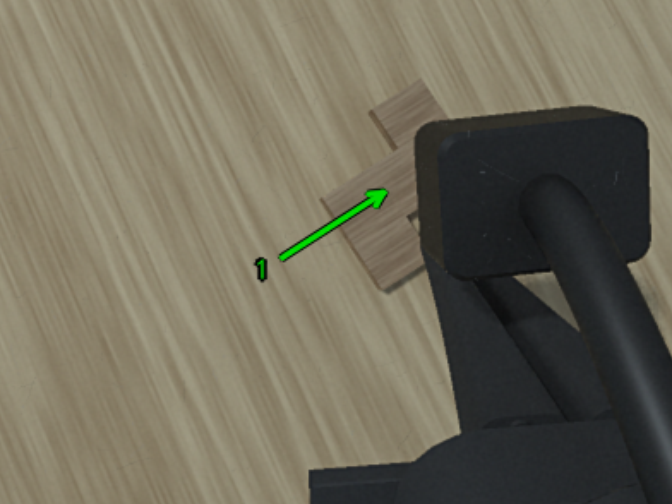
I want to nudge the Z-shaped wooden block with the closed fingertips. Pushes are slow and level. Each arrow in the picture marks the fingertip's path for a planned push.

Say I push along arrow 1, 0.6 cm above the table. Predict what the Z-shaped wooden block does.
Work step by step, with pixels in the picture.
The push goes from [282, 257] to [383, 192].
In the picture, it goes mostly right.
The center of mass is at [399, 183].
The push's line passes through the center of mass.
Pushing right, through the center of mass, slides it with almost no turn.
Answer: It slides along with almost no turn.
